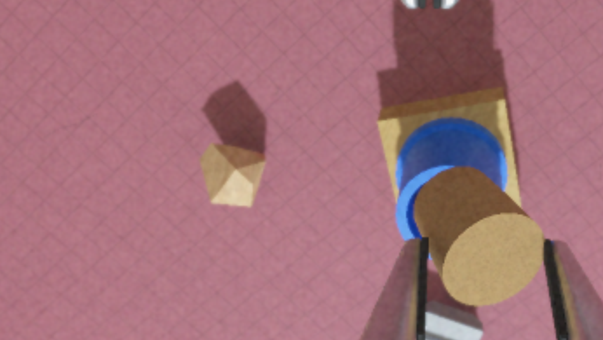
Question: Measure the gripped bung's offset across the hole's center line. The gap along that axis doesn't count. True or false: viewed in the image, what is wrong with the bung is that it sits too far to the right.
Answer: True
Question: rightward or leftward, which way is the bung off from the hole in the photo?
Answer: rightward
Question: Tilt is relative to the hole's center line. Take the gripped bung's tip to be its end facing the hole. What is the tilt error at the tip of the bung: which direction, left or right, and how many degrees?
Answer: Left, 22°
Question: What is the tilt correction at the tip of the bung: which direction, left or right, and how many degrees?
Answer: Right, 22°
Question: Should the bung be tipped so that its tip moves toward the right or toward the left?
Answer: Its tip should move toward the right.
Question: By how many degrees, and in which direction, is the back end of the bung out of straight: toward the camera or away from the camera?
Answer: 6°, away from the camera
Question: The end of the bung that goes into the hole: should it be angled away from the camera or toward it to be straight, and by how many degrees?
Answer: Away from the camera, 6°
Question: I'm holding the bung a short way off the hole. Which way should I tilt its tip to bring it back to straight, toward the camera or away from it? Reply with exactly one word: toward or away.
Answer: away
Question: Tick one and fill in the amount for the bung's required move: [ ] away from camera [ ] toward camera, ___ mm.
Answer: Away from camera, 11.5 mm
